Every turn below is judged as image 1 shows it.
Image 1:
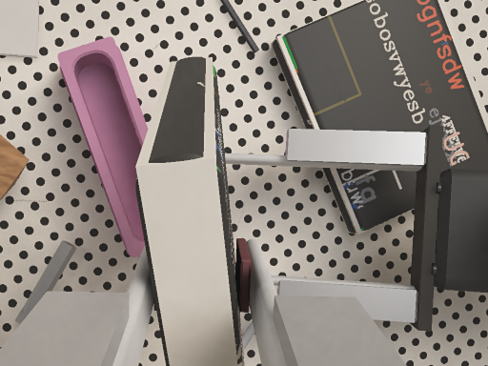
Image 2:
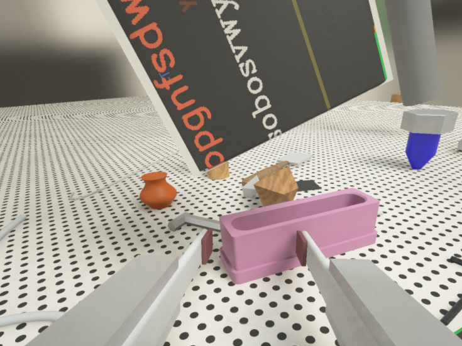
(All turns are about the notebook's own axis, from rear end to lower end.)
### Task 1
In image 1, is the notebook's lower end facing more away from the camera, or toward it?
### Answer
Away
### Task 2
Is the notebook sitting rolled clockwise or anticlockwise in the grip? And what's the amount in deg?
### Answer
Anticlockwise, 7°
